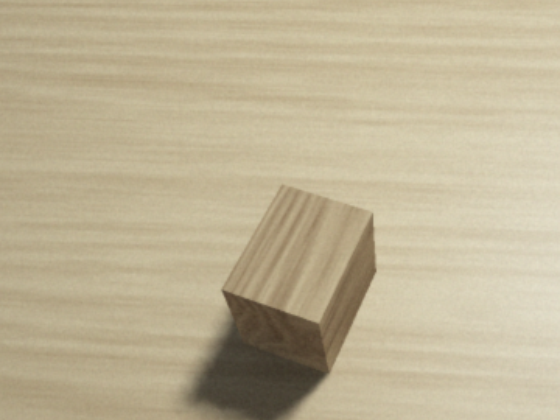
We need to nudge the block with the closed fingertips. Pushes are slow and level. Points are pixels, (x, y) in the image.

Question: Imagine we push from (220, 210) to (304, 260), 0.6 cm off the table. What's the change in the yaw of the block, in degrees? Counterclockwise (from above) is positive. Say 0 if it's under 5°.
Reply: -42

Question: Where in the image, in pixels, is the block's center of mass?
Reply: (305, 279)

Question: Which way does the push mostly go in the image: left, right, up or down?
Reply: right
